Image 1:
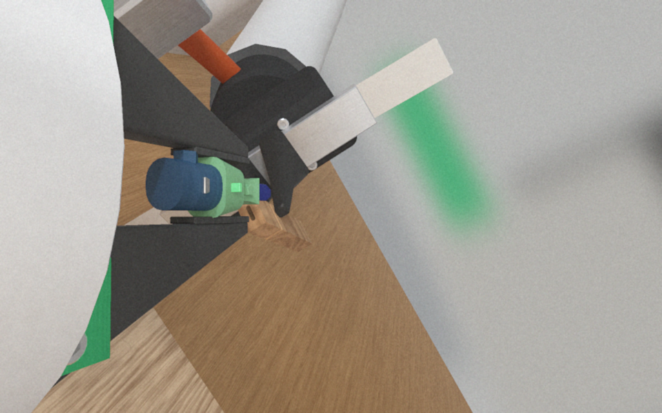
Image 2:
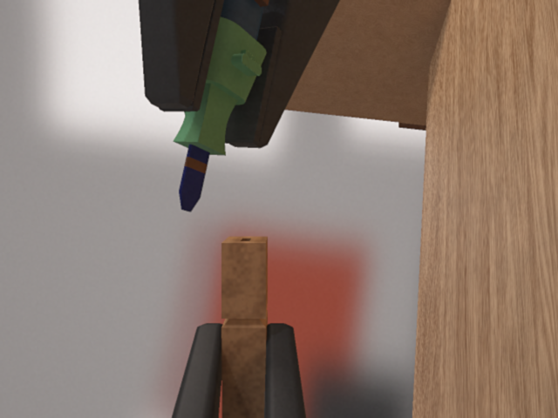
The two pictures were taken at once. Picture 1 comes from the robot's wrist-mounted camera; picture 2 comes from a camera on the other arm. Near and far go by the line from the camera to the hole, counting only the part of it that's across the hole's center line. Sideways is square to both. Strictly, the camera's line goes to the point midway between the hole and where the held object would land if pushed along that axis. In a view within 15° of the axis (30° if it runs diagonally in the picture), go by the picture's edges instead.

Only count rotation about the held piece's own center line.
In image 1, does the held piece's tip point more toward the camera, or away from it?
away
